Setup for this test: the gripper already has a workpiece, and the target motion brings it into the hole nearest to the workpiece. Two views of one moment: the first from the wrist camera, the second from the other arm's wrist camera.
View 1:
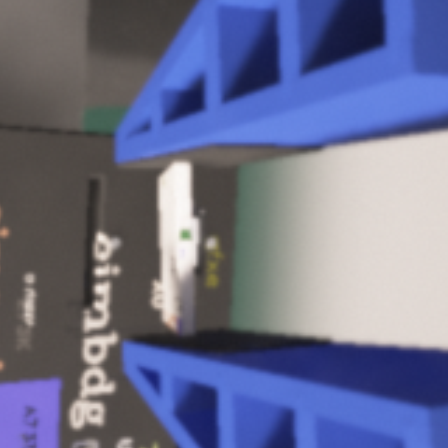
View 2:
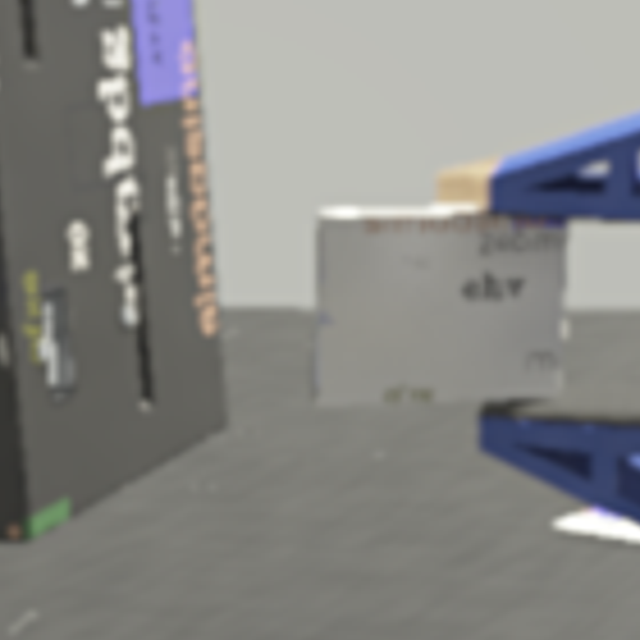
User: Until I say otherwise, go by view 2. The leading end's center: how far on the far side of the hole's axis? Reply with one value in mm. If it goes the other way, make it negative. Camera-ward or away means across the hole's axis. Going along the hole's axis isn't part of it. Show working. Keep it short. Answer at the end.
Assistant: View 2: leading end at x=316, y=310, hole at x=140, y=310
View 1: leading end at x=167, y=249, hole at x=94, y=242
Let g be the gap along the axis, d the offset away from view 2's camera, and s the offset downward in view 2
s ≈ 0.6 mm
In view 2 it looks 21.6 mm out along the axis: 0.92 g + 0.4 d = 21.6
In view 1 it looks 12.6 mm out along the axis: 0.56 g - 0.82 d + 0.02 s = 12.6
Solving: g = 23.2 mm, d = 0.5 mm
Answer: 0.5
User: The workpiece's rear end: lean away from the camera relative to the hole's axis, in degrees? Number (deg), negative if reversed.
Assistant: 34
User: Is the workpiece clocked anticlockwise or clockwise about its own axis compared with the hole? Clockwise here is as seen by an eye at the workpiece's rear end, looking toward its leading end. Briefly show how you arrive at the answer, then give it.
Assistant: Across its leading end, its midline runs from x=314, y=405 to x=318, y=213
Matched to the hole, that would run from x=316, y=406 to x=317, y=212
So it's rolled about 3° anticlockwise
Answer: anticlockwise
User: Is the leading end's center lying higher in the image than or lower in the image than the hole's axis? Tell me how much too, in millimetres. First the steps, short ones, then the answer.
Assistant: Leading end at x=316, y=310, hole at x=140, y=310
Gap along the axis ≈ 23.3 mm
Pushed straight in, it lands at x=142, y=314
Its miss has a component of 4.7 px toward the bottom of the picture
Scale that way ≈ 7.9 px/mm
Offset = 4.7 / 7.9 = 0.6 mm
Answer: lower, 0.6 mm
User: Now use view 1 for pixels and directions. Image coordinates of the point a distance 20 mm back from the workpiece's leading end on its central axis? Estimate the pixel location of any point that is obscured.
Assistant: x=178, y=249
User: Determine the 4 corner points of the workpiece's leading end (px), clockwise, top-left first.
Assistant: x=159, y=179, x=171, y=179, x=176, y=320, x=164, y=320
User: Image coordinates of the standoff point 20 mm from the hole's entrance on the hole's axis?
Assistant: x=158, y=252
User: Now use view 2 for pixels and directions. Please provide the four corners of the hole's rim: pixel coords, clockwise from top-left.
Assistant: x=127, y=214, x=136, y=212, x=152, y=403, x=144, y=407
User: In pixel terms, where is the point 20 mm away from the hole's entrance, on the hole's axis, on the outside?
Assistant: x=289, y=305
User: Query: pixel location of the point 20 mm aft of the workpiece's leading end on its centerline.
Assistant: x=471, y=304
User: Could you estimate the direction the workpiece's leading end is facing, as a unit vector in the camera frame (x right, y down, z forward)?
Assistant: [-0.98, 0.03, -0.21]
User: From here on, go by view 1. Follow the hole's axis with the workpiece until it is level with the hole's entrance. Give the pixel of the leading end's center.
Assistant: x=91, y=239
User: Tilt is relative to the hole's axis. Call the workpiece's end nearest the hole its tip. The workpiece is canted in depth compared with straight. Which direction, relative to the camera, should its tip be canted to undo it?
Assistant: Toward the camera
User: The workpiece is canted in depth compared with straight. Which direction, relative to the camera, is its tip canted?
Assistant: Away from the camera
